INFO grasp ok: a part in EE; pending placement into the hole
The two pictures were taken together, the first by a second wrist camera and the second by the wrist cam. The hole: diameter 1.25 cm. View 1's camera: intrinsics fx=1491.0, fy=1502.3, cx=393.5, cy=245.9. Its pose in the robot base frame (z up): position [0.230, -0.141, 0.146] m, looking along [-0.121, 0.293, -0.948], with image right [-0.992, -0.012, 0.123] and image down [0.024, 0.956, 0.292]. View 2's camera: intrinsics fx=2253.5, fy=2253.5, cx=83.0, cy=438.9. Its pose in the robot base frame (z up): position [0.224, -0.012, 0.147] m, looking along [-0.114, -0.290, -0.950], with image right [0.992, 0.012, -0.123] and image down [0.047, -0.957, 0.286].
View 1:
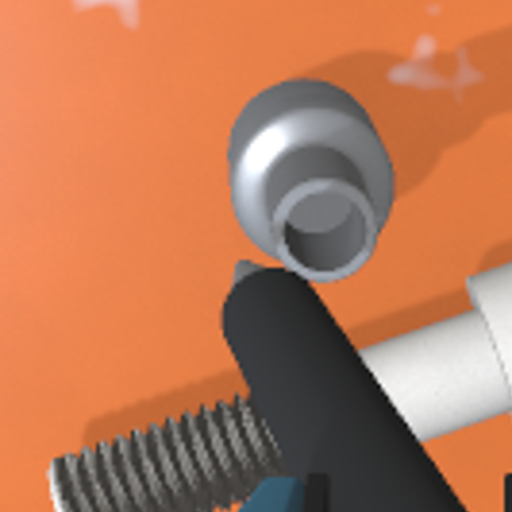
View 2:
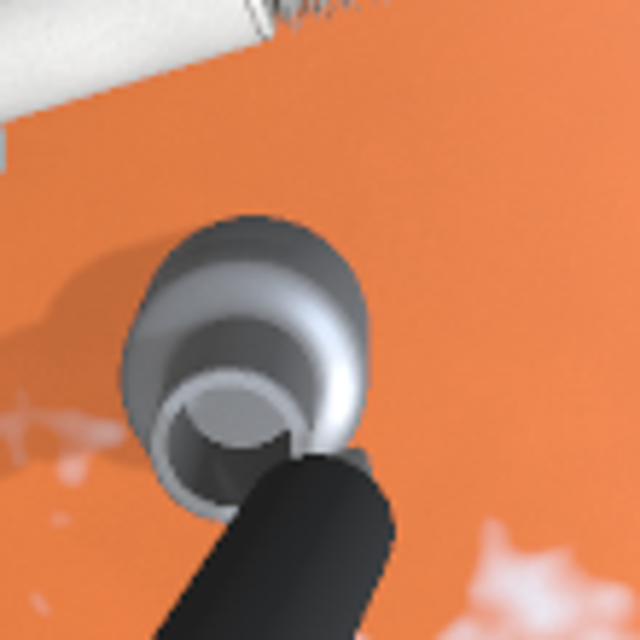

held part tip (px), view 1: (242, 266)
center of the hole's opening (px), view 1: (325, 231)
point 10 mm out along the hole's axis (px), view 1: (330, 251)
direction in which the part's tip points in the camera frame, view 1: [-0.27, -0.29, 0.92]
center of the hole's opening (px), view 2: (228, 446)
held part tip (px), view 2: (356, 457)
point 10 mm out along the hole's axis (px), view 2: (222, 477)
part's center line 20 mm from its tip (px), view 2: (321, 522)
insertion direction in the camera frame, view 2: [0.12, -0.29, 0.95]
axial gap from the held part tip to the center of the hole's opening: 9 mm
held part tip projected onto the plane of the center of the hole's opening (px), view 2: (357, 431)
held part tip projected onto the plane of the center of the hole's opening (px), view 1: (241, 248)

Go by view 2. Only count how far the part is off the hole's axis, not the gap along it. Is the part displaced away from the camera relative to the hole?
No

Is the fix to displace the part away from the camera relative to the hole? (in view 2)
Yes

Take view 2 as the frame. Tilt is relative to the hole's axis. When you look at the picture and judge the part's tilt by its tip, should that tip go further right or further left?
The tip should go further left.

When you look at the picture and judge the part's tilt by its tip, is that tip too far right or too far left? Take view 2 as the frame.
The tip is too far right.
